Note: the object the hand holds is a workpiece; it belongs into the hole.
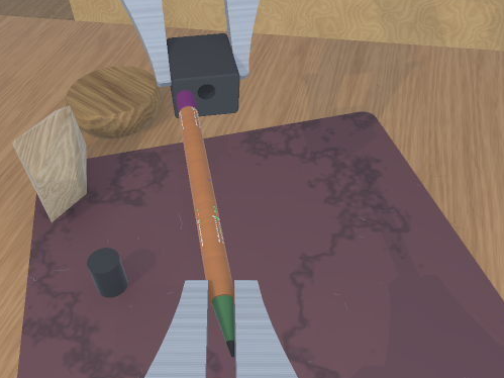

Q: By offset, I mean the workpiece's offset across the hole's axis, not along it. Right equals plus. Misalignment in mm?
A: -9.8 mm
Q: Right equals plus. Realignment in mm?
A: 9.8 mm
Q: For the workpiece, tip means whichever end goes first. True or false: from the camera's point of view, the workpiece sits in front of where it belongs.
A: True
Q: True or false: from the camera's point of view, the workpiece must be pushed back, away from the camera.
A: True
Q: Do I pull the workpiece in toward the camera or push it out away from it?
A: Push it out away from the camera, 17.3 mm.
